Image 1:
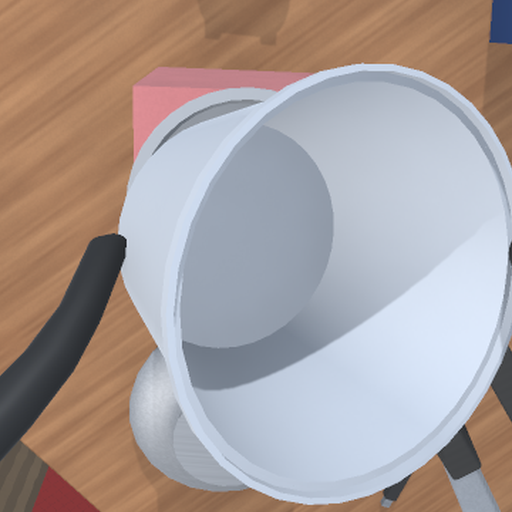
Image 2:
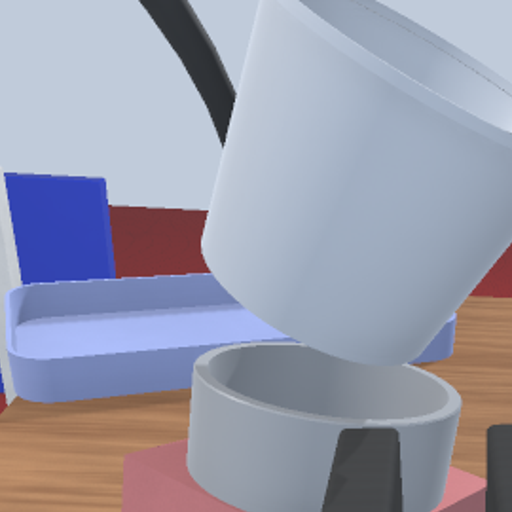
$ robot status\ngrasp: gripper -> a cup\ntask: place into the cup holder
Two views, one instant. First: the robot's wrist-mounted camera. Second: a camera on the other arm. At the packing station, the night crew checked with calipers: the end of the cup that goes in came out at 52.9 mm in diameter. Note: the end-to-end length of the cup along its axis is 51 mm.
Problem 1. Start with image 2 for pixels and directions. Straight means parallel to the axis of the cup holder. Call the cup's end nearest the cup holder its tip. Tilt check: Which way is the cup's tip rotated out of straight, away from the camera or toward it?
The tip is rotated 15° away from the camera.
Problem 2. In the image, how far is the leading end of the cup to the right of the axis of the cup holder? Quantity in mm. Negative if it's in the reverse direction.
-5
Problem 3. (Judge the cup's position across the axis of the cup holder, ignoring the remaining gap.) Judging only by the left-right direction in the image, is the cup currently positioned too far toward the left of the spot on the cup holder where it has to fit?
Yes
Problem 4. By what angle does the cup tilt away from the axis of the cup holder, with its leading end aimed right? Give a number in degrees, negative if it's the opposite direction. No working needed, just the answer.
-18
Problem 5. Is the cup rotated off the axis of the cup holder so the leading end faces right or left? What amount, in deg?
Left, 18°
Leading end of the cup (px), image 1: [237, 235]
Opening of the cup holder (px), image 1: [249, 207]
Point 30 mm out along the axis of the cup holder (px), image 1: [256, 225]
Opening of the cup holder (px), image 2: [330, 377]
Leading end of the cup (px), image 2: [318, 288]
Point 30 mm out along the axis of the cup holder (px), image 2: [348, 244]
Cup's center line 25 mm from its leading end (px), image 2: [370, 185]
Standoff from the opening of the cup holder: 20 mm
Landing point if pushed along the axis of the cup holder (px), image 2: [307, 375]
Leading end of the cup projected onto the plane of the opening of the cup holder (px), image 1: [235, 222]
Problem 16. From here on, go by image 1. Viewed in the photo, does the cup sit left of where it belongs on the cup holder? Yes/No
Yes
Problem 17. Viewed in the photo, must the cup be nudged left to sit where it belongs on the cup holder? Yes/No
No
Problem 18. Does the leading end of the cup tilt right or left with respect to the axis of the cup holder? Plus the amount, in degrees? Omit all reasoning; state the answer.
Left, 23°
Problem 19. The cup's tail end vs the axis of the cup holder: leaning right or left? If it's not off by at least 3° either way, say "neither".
Right
